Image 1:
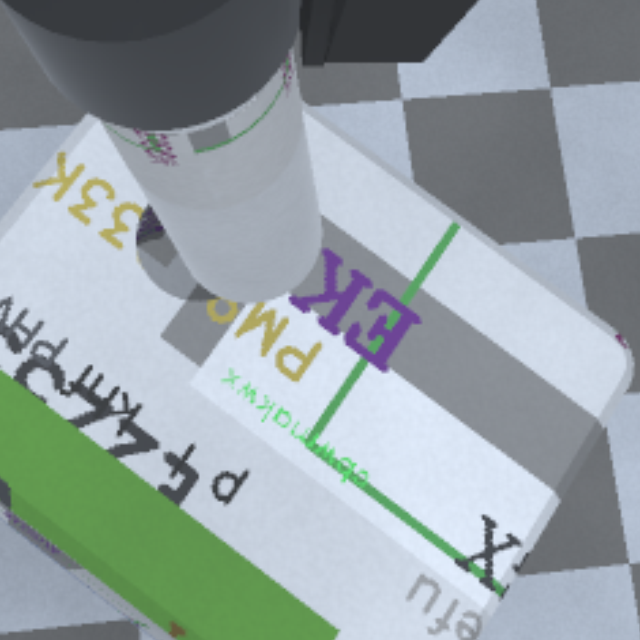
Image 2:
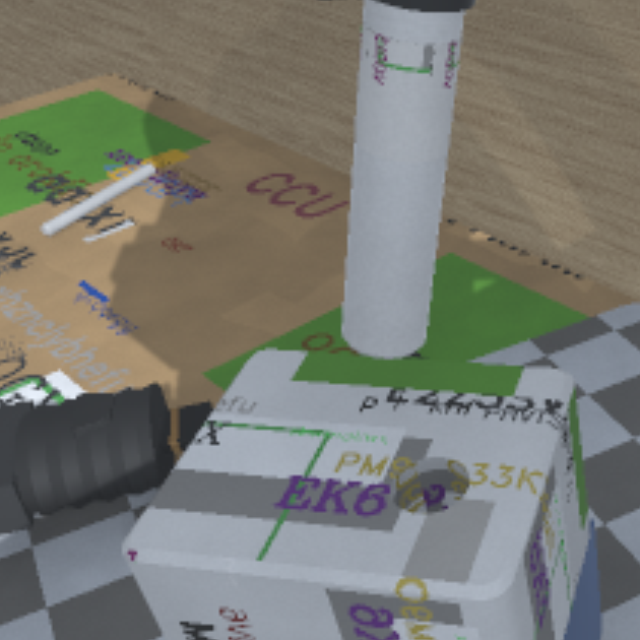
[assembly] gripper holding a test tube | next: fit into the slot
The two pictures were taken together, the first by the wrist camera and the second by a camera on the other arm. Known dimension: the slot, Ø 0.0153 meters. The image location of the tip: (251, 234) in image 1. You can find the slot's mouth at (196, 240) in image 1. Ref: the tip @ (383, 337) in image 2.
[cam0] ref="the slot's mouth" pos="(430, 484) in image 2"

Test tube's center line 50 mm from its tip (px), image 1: (186, 59)
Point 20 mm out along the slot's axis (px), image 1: (221, 202)
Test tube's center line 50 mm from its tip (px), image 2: (409, 64)
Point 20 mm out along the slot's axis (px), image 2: (412, 405)
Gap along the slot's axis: 31.7 mm
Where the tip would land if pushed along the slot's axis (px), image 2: (414, 466)
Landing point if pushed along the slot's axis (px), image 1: (206, 290)

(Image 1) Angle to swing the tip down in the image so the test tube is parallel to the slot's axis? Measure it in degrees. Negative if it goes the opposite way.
-2

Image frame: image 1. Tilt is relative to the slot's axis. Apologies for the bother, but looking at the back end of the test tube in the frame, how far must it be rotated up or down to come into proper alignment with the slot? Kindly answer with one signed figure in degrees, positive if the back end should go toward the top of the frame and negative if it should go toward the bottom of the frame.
-2°

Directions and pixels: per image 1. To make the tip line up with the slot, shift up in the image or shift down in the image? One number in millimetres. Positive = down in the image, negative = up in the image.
-6.3

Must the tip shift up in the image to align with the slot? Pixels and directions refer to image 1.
Yes

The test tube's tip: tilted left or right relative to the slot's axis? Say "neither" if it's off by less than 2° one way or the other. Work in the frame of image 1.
Right

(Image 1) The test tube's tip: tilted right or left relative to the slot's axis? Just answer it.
Right

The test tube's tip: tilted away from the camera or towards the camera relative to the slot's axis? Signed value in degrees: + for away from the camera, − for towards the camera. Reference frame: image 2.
-1
